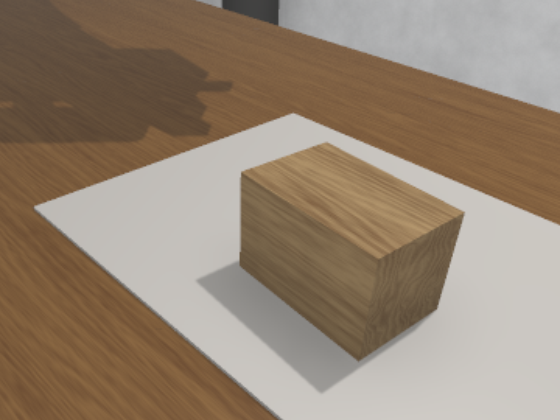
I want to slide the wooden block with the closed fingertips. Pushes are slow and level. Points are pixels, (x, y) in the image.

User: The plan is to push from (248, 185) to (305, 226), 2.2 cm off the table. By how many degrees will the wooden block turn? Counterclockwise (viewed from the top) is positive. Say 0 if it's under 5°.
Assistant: 0

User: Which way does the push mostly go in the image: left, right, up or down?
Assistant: right
